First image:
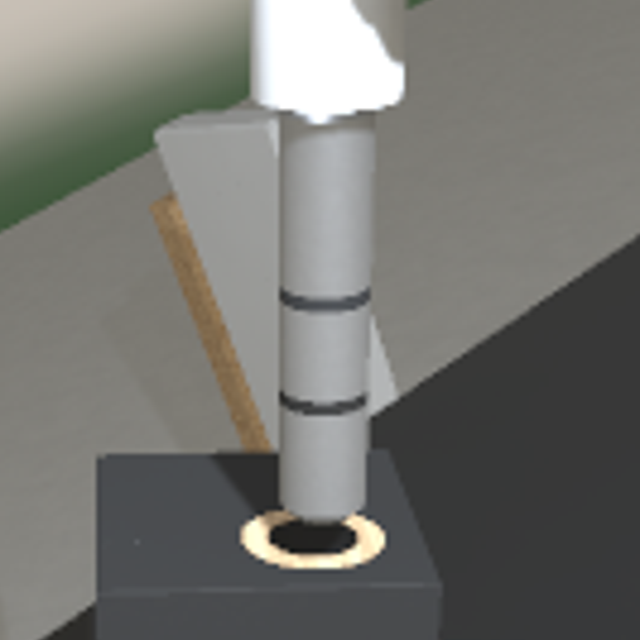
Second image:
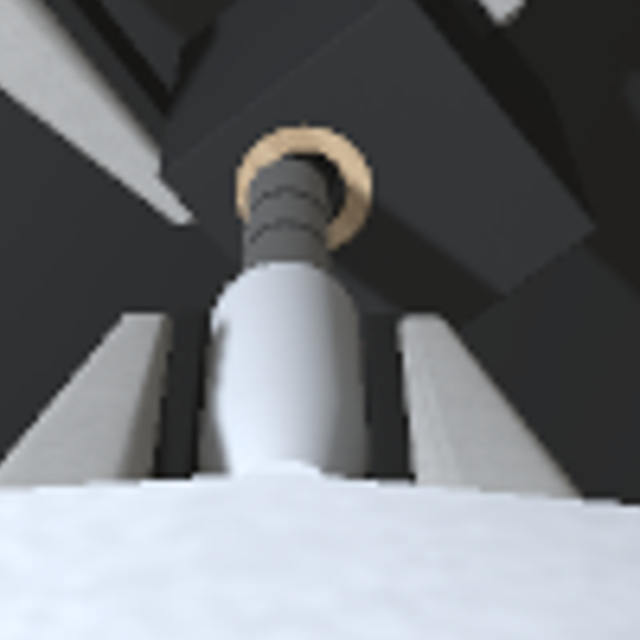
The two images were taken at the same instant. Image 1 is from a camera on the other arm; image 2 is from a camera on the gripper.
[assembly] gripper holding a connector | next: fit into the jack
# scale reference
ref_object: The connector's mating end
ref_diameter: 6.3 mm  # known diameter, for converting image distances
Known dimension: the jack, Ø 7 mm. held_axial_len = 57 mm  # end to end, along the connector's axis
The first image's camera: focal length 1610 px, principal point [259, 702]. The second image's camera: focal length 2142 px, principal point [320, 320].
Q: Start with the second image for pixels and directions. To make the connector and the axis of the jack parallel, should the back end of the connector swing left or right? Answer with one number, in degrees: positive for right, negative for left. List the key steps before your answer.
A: Leading end at [287, 192]
30 mm back along its center line: [285, 331]
If it were straight, that would be at [284, 348]
The difference has a component of 0.5 px right
At about 15.12 px/mm, that's 0.5 / 15.12 = 0.0 mm
Its back end leans asin(0.0 / 30) = 0° that way
Answer: 0
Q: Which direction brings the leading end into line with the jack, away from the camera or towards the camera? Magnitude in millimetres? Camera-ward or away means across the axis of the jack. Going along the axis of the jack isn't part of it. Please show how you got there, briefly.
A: The second image: leading end at [287, 192], jack at [303, 190]
The first image: leading end at [322, 511], jack at [313, 537]
Let g be the gap along the axis, d the offset away from the second image's camera, and s the offset to the right in the second image
s ≈ -1.3 mm
In the second image it looks 0.2 mm out along the axis: 0.34 g + 0.94 d + 0.01 s = 0.2
In the first image it looks 2.0 mm out along the axis: 0.9 g + 0.36 d + 0.23 s = 2.0
Solving: g = 2.9 mm, d = -0.8 mm
Answer: away, 0.8 mm
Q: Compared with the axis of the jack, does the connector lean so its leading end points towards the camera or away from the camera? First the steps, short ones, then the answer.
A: If it were straight, the connector would be seen about 20° from end-on
It's seen about 18° from end-on
Its back end leans 20 - 18 = 2° towards the camera, so its leading end points away from the camera
Answer: away
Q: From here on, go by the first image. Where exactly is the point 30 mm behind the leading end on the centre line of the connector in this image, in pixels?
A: [326, 94]
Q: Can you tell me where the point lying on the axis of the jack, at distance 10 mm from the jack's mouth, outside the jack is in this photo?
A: [316, 414]
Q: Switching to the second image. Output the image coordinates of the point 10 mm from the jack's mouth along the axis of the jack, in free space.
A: [304, 235]
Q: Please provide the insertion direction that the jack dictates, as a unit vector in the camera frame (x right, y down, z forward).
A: [-0.01, -0.40, 0.92]
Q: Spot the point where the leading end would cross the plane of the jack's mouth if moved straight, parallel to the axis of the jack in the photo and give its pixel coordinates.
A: [287, 180]
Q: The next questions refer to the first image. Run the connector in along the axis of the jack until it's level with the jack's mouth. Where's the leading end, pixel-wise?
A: [321, 545]
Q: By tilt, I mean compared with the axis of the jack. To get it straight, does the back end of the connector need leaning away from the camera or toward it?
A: Away from the camera
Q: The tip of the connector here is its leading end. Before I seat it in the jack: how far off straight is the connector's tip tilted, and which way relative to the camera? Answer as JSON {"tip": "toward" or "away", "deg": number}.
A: {"tip": "away", "deg": 2}
